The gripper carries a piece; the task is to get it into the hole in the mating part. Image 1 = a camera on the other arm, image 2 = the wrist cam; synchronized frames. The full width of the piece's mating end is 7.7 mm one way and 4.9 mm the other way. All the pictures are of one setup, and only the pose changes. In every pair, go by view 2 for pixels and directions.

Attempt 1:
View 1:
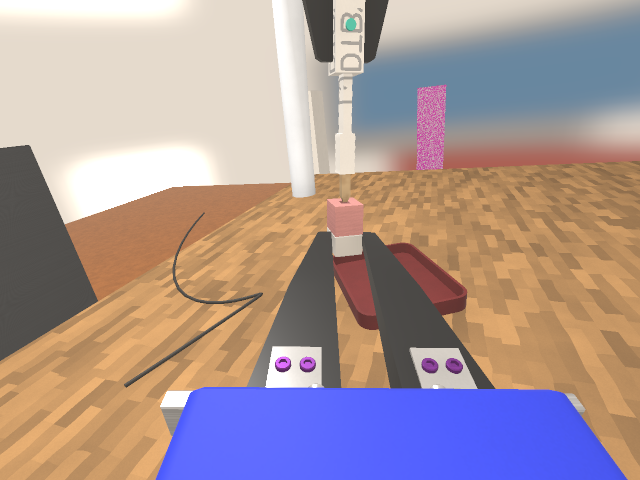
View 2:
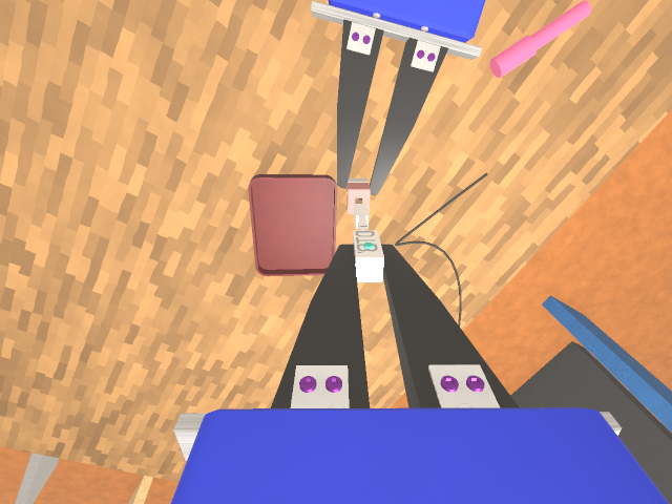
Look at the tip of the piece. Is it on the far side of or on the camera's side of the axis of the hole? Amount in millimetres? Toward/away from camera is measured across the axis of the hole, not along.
0 mm

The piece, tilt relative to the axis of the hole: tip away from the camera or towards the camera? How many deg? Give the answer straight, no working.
0°
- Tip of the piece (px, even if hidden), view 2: [358, 202]
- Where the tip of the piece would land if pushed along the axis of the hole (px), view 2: [358, 202]
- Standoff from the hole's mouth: 0 mm

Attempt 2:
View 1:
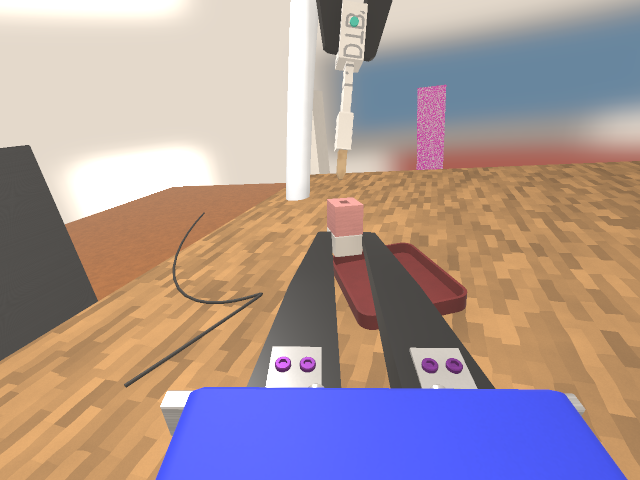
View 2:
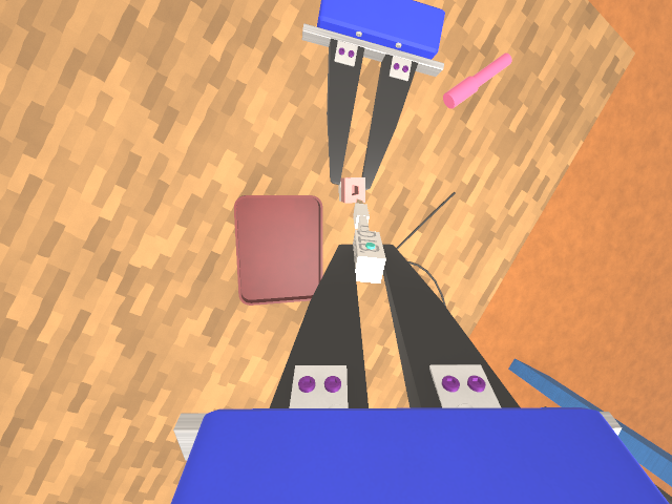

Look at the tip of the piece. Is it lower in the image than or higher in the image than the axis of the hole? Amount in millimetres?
9 mm lower

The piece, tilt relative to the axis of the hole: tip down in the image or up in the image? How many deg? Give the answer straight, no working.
17° up
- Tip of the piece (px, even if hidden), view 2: [358, 202]
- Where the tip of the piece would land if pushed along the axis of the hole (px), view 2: [355, 201]
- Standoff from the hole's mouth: 12 mm

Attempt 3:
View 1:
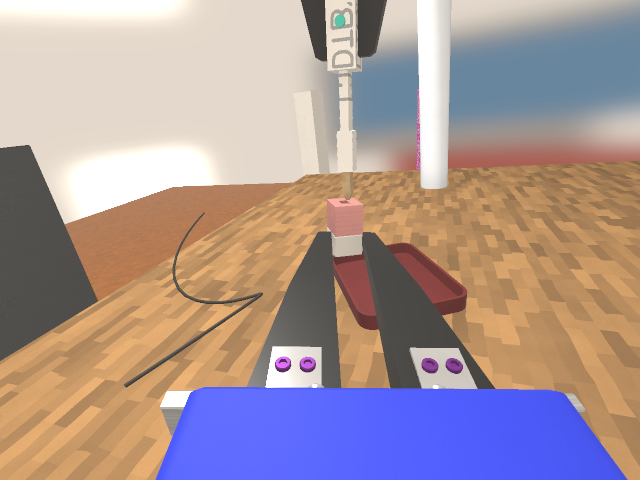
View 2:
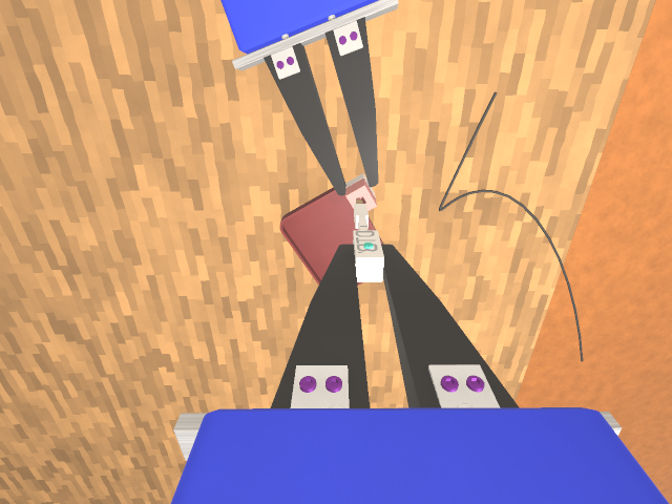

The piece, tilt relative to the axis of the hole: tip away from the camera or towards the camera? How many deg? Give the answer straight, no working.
1° away
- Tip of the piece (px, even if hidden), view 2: [358, 202]
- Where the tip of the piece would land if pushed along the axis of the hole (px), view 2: [358, 201]
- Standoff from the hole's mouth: 2 mm
